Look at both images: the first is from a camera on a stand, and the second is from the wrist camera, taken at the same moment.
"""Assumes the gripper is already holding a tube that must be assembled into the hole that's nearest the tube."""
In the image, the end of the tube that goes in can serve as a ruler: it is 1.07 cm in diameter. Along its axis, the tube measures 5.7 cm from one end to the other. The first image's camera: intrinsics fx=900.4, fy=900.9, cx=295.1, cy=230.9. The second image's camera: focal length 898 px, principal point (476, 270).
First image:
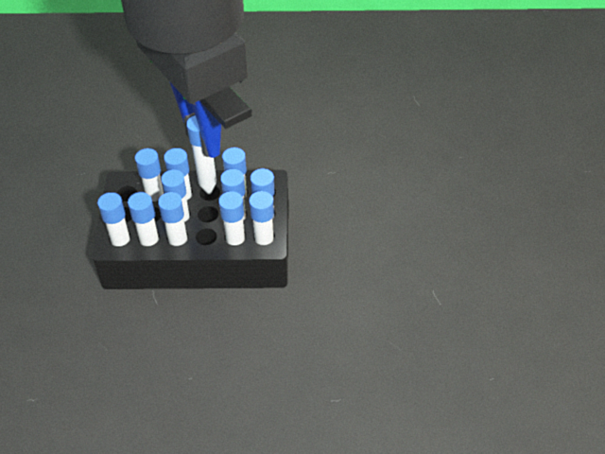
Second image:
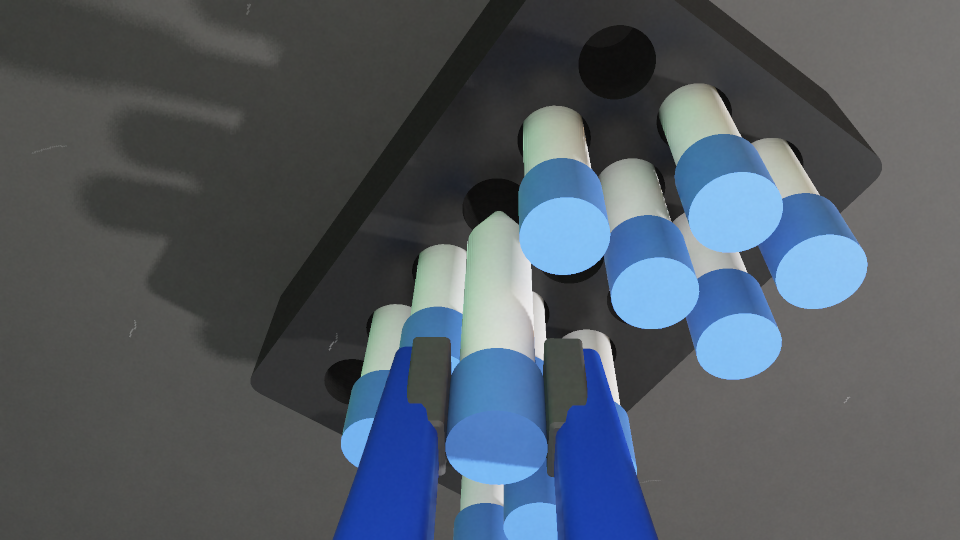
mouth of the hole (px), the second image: (497, 209)
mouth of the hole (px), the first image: (209, 192)
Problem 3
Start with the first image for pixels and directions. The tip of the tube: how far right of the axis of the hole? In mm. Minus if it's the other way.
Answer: 0
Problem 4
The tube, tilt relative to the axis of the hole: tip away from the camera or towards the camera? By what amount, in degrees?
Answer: 0°
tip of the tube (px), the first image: (209, 191)
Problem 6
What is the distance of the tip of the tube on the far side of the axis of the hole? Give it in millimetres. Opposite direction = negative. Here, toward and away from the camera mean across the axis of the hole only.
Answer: -1
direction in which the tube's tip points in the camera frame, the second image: [0.03, -0.55, 0.83]
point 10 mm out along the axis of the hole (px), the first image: (208, 181)
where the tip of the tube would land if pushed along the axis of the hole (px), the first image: (209, 193)
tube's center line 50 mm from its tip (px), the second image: (496, 408)
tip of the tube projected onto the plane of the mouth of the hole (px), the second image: (499, 212)
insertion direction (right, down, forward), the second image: [0.03, -0.55, 0.84]
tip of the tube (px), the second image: (498, 217)
